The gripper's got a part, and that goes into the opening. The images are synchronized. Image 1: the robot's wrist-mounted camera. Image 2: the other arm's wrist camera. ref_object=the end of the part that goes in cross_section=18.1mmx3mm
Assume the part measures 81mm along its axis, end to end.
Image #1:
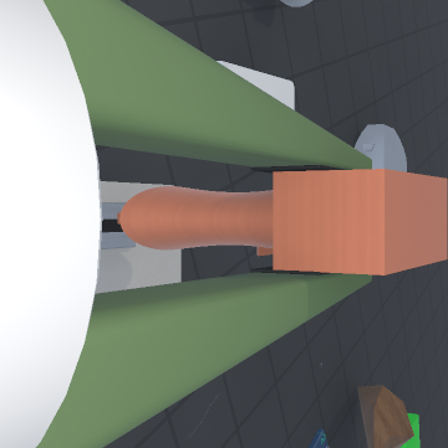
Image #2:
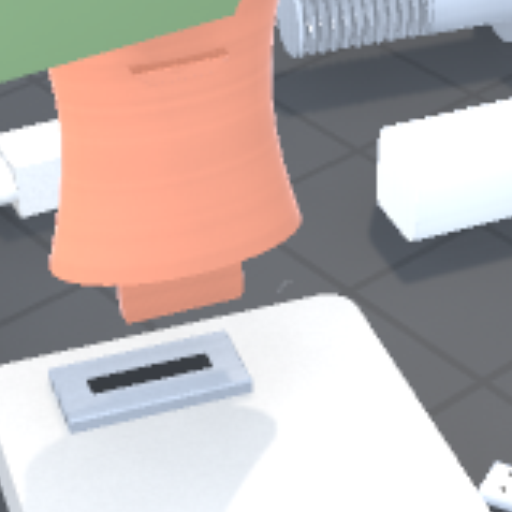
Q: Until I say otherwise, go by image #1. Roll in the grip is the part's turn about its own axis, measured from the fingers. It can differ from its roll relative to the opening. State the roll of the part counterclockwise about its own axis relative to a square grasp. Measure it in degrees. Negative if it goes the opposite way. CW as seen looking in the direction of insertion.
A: 1.0
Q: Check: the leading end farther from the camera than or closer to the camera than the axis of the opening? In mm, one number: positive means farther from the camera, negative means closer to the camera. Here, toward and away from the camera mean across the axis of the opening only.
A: 6.0
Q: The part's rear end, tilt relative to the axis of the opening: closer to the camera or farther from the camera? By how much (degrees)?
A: 1.2 degrees closer
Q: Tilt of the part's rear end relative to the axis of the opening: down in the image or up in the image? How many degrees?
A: 0.5 degrees up
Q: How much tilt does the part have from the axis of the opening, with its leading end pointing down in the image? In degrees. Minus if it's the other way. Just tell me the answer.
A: 0.5
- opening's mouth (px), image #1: [98, 226]
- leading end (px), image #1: [141, 217]
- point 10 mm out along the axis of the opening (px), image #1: [126, 226]
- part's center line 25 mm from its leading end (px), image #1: [215, 218]
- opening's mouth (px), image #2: [149, 373]
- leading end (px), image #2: [181, 304]
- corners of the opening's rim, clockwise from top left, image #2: [85, 379], [205, 352], [213, 367], [92, 394]
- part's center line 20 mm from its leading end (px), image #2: [172, 186]
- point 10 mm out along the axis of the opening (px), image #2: [145, 319]
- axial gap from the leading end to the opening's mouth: 9.4 mm
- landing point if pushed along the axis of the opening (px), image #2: [184, 355]
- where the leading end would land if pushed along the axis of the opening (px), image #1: [115, 217]
